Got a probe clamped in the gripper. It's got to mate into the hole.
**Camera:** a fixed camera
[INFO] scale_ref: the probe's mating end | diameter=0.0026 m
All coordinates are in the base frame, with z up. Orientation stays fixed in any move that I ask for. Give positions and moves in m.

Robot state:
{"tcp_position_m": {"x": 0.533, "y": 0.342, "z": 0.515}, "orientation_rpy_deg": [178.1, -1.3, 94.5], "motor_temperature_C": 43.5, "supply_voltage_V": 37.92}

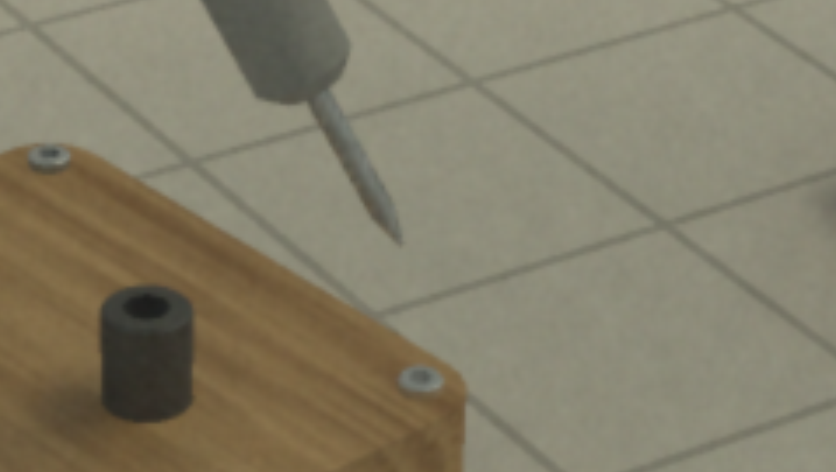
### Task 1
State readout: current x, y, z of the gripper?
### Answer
{"x": 0.533, "y": 0.342, "z": 0.515}
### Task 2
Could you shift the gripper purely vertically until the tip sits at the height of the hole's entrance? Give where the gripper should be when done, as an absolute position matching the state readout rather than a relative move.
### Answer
{"x": 0.533, "y": 0.342, "z": 0.502}
